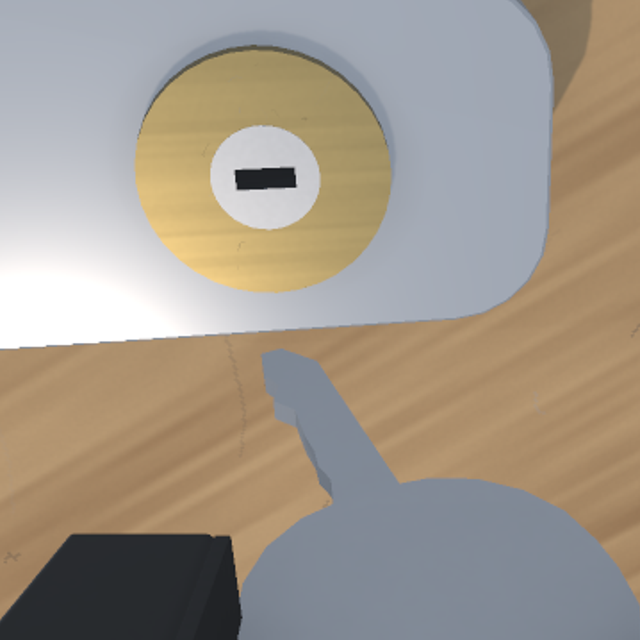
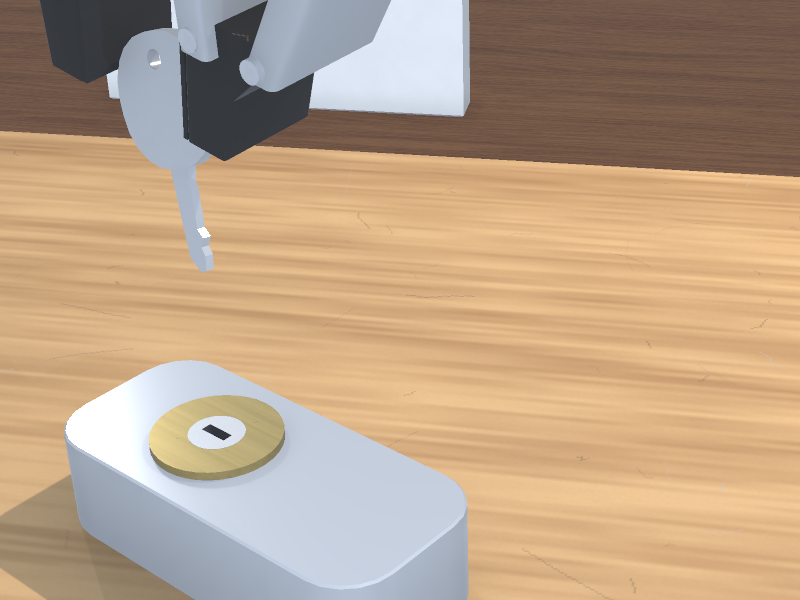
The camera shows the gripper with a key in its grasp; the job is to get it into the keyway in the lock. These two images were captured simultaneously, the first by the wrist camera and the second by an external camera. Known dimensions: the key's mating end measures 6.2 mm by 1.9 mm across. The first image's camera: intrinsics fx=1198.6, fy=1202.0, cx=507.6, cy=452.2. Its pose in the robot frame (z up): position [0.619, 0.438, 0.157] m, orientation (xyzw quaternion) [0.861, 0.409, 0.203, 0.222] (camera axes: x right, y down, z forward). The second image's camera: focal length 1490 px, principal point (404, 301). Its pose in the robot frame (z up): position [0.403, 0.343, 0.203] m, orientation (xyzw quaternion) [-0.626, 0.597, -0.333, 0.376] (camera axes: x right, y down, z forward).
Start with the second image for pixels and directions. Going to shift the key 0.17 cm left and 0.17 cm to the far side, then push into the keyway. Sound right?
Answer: Not yet. That move goes the wrong way. Swing the key's rear end 6° right and 19° to the near side, pivoting on its tip. Shift the key 0.17 cm left and 0.17 cm to the near side. Then guide it straight in.
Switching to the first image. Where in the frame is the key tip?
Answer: (272, 359)
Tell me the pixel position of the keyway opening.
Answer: (265, 178)
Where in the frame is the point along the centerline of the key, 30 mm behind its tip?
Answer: (415, 587)
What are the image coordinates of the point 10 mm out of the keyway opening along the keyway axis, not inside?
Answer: (265, 212)
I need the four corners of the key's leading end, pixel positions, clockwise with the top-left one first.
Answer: (261, 353), (281, 348), (283, 366), (263, 371)
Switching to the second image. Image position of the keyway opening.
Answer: (216, 432)
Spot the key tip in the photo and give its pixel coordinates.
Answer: (207, 270)
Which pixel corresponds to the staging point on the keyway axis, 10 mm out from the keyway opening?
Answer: (212, 392)
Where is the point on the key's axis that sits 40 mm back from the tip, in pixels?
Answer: (162, 69)
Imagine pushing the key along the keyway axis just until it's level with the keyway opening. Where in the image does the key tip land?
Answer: (224, 426)
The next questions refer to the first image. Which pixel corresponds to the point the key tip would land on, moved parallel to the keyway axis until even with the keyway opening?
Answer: (269, 198)
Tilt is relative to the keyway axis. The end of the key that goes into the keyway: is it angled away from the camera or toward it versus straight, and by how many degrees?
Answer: Toward the camera, 6°
